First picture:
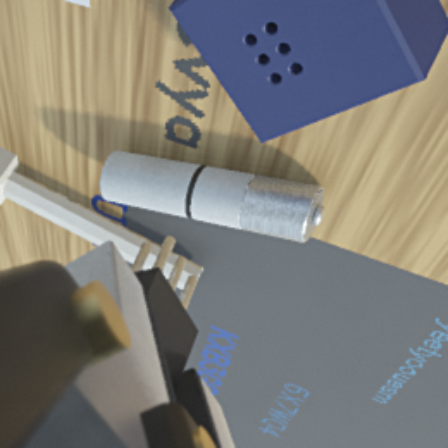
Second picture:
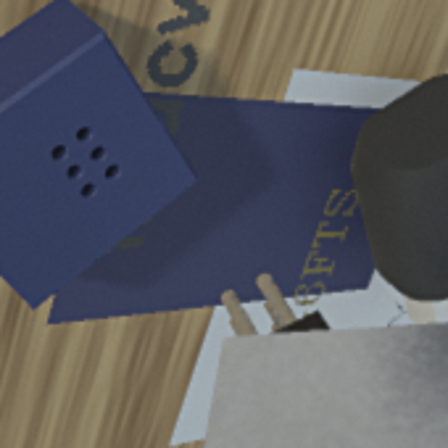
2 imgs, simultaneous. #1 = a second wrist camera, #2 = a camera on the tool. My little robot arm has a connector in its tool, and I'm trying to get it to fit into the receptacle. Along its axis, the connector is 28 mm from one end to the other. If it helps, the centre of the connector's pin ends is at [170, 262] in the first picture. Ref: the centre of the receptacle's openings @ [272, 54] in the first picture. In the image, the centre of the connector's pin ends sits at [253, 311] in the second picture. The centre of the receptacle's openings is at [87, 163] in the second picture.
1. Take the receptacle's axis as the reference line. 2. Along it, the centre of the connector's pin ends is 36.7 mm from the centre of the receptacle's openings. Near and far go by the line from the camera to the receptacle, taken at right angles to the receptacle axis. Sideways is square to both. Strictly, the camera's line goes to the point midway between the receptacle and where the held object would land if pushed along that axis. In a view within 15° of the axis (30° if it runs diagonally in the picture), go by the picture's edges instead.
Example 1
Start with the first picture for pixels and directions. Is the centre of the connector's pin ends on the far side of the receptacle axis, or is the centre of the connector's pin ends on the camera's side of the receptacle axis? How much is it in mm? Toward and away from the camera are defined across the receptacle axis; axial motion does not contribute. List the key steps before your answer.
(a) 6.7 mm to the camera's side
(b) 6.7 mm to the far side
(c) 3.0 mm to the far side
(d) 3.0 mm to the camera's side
The first picture: tip at [170, 262], receptacle at [272, 54]
The second picture: tip at [253, 311], receptacle at [87, 163]
Let g be the gap along the axis, d the offset away from the first picture's camera, and s the offset to the right in the first picture
s ≈ 2.3 mm
In the first picture it looks 25.8 mm out along the axis: 0.64 g + 0.77 d - 0.01 s = 25.8
In the second picture it looks 20.1 mm out along the axis: 0.62 g - 0.35 d - 0.7 s = 20.1
Solving: g = 36.7 mm, d = 3.0 mm
Final answer: c
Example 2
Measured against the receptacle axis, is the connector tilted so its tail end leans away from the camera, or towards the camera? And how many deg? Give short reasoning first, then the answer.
If it were straight, the connector would be seen about 56° from end-on
It's seen about 47° from end-on
Its tail end leans 56 - 47 = 9° towards the camera, so its tip points away from the camera
Final answer: 9 degrees towards
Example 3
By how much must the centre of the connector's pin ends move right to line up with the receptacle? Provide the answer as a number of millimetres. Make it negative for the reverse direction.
-2.3
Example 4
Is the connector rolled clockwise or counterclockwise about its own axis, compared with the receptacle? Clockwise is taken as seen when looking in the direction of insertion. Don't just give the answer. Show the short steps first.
Across its tip, its midline runs from [155, 265] to [185, 259]
Matched to the receptacle, that would run from [157, 267] to [183, 257]
So it's rolled about 10° clockwise
Final answer: Clockwise
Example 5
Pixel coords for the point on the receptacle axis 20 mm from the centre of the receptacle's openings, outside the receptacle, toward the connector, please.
[215, 151]
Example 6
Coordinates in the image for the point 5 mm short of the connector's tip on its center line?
[158, 289]
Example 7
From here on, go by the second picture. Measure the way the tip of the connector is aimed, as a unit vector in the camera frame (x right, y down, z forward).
[-0.49, -0.57, 0.66]
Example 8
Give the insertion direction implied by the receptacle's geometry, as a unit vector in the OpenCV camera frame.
[-0.63, -0.46, 0.63]
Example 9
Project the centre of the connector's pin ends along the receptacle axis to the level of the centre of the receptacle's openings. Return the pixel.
[82, 135]
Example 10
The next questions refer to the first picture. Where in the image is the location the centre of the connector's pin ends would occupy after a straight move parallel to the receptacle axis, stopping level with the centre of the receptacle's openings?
[276, 78]
